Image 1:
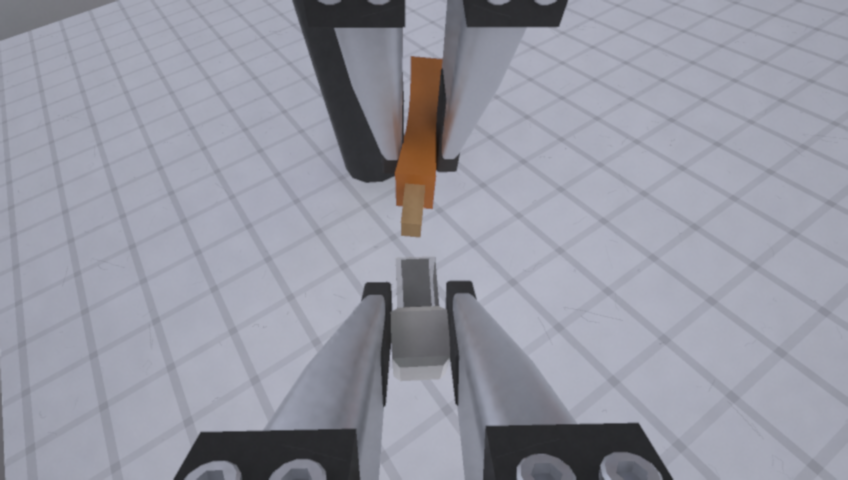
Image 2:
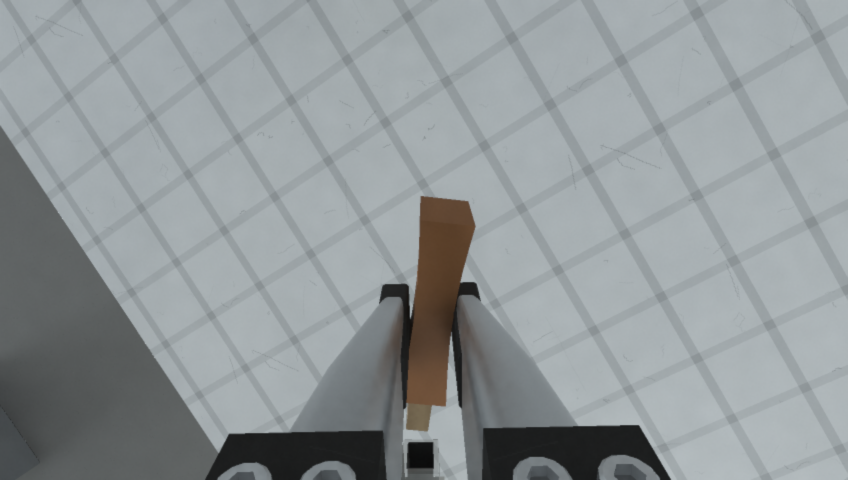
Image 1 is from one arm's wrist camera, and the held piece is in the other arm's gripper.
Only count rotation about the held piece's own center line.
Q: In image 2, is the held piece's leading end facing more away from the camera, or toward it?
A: away

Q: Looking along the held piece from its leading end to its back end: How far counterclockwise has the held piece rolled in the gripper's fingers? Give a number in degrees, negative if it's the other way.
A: 0
